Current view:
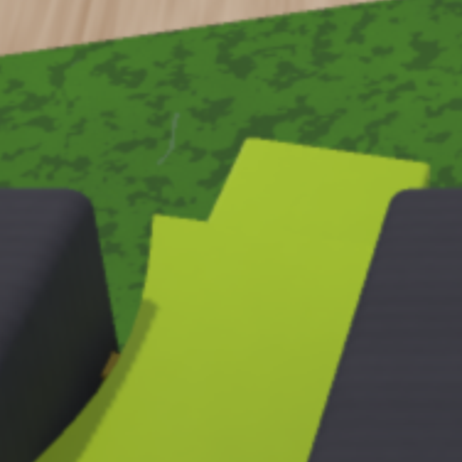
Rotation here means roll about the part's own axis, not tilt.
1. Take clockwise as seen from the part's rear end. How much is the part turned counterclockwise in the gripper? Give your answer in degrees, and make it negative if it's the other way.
-9.9
